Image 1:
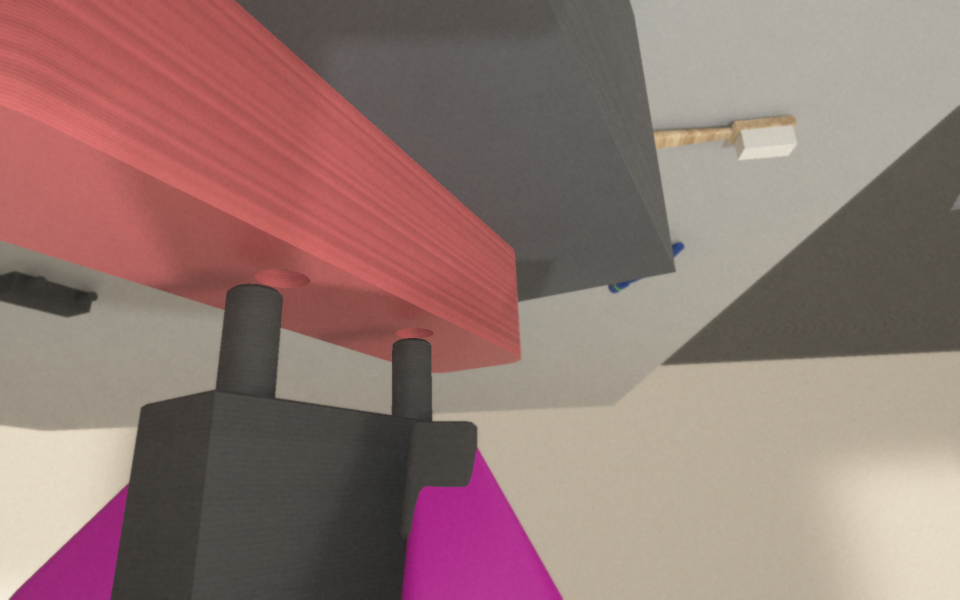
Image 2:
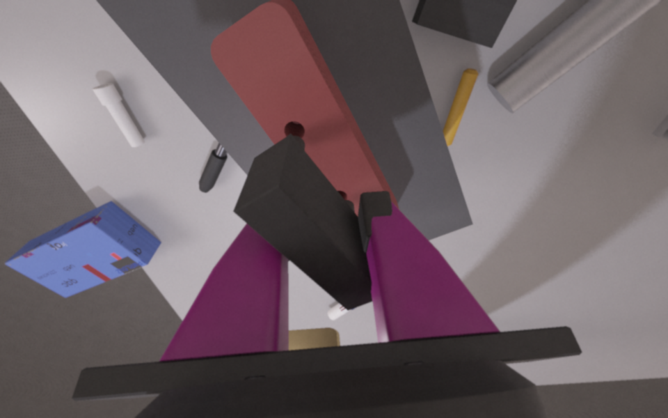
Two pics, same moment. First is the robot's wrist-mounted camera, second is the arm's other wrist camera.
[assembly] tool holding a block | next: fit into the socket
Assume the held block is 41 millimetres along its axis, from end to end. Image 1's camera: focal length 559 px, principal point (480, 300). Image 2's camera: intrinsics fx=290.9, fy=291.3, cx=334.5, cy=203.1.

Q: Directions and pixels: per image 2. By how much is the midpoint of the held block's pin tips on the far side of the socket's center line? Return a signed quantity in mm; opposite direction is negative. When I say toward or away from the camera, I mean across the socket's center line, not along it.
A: 3

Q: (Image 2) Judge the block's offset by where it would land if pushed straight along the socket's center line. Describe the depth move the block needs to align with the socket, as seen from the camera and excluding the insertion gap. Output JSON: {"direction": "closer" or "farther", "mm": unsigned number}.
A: {"direction": "closer", "mm": 3}

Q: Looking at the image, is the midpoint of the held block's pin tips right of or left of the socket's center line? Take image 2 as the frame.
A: Right

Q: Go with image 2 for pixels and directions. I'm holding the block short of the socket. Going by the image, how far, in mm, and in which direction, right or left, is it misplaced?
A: 2 mm, right

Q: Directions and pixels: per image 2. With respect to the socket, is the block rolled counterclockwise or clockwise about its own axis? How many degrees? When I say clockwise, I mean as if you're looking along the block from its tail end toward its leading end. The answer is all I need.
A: Counterclockwise, 5°

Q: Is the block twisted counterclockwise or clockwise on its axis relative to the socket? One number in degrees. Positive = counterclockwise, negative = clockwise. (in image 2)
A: 5

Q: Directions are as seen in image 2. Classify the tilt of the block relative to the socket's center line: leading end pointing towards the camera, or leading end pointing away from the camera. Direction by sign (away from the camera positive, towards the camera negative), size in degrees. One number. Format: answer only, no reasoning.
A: -1

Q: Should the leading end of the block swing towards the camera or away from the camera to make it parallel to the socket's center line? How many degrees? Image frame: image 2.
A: Away, 1°

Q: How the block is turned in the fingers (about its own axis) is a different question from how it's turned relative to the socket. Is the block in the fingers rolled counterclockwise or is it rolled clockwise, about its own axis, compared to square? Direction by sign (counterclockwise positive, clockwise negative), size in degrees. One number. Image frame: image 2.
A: 32
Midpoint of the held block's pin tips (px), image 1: (345, 320)
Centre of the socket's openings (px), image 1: (358, 310)
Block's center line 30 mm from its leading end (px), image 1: (337, 525)
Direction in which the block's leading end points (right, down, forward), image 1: [-0.04, -0.94, 0.34]
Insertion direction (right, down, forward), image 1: [-0.04, -0.94, 0.33]
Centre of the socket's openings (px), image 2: (318, 167)
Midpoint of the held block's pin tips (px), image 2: (322, 177)
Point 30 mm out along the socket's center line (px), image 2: (316, 218)
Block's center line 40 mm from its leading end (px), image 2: (320, 257)
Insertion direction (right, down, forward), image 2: [-0.02, -0.61, 0.79]
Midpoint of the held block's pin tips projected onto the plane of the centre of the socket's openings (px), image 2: (322, 173)
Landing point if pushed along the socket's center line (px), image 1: (346, 304)

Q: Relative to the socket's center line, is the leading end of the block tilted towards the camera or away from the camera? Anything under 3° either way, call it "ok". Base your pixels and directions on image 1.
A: ok
